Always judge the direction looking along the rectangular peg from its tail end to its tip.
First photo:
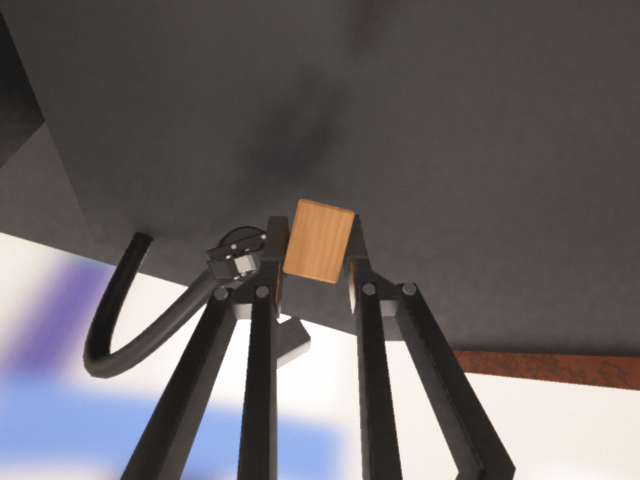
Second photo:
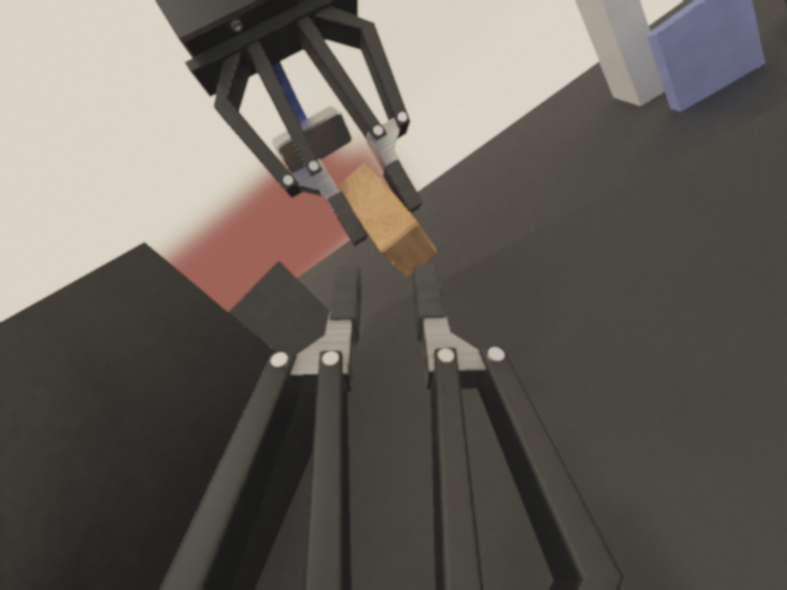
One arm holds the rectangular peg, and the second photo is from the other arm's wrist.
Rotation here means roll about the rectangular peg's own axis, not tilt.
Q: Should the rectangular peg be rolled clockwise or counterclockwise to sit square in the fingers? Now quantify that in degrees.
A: counterclockwise, 14.8°

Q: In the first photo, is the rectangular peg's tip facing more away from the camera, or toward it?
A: away

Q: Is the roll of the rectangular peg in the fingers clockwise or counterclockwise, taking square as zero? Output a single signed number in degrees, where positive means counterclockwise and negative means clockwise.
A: -14.8
